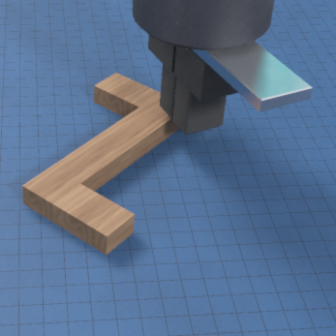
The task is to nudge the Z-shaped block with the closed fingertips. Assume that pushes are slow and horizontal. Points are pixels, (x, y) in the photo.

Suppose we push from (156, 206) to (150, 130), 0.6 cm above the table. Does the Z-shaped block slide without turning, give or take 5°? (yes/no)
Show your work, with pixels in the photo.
In the photo, it goes mostly up.
The center of mass is at (111, 151).
The push's line passes right of the center of mass.
Pushing up, right of the center of mass, turns it counterclockwise.
Answer: no
